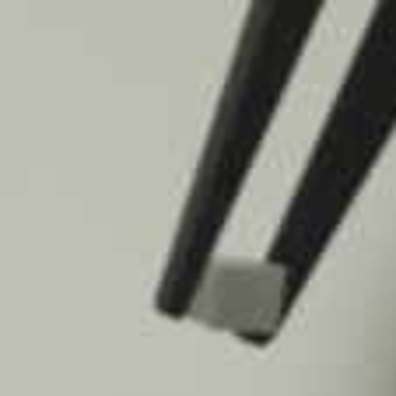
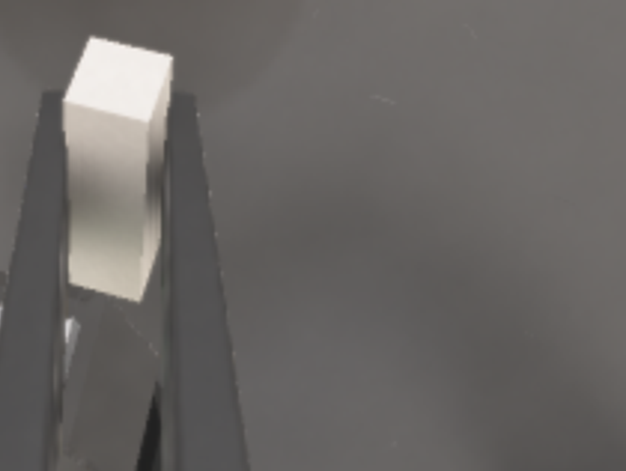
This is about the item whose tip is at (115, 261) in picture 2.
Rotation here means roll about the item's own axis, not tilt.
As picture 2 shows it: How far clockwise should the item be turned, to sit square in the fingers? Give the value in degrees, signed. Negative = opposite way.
-16

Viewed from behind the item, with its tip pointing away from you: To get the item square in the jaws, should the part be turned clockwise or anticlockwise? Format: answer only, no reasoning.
anticlockwise

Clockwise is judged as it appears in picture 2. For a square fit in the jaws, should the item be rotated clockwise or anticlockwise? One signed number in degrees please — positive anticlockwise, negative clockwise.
16
